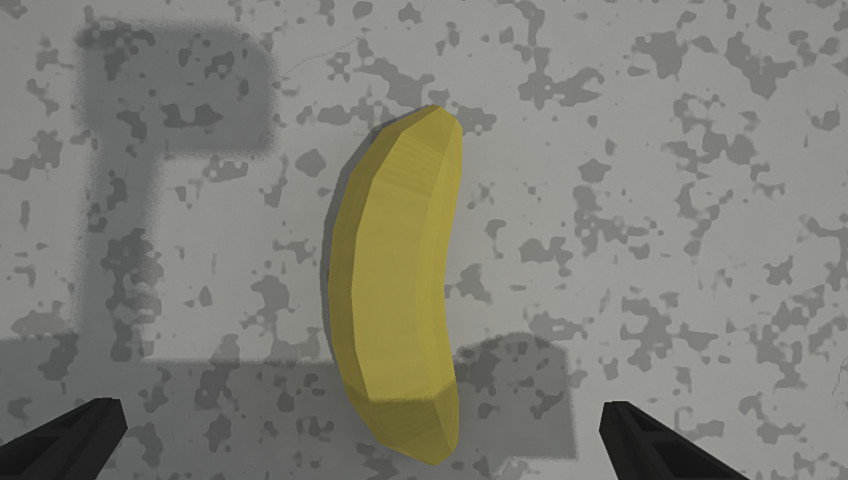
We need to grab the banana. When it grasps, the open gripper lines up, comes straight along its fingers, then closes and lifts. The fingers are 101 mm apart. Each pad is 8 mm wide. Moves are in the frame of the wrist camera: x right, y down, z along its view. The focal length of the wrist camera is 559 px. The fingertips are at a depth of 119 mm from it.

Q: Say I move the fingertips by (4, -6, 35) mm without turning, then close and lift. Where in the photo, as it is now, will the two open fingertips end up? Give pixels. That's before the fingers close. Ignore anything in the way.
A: (206, 353) and (574, 356)

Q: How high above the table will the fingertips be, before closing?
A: 9 mm

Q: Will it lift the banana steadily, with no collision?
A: Yes

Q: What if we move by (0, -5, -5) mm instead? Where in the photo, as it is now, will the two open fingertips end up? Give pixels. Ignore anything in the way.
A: (112, 396) and (607, 399)

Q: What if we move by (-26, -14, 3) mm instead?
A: (13, 343) and (477, 347)
